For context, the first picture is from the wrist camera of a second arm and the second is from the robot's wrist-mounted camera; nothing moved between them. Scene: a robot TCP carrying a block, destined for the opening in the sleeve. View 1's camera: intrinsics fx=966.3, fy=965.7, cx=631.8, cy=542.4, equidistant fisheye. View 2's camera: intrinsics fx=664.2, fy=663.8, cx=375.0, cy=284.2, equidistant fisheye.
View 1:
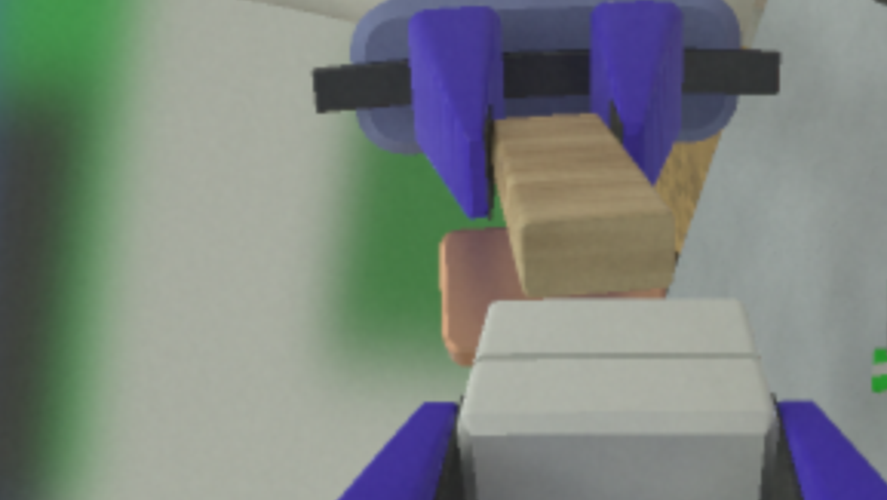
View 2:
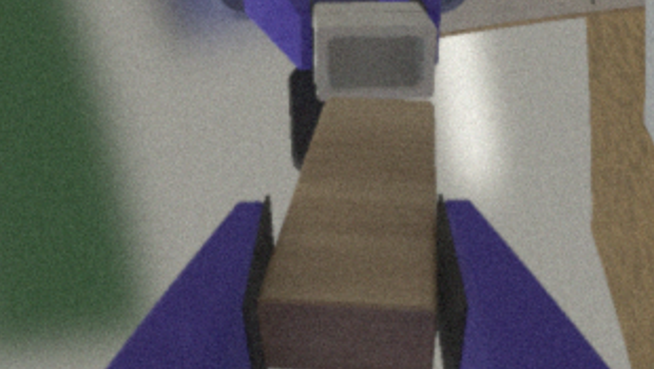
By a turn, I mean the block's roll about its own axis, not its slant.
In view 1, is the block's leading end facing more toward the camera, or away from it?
Toward
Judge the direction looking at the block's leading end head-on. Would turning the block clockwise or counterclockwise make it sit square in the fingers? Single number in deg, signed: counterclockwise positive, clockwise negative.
0
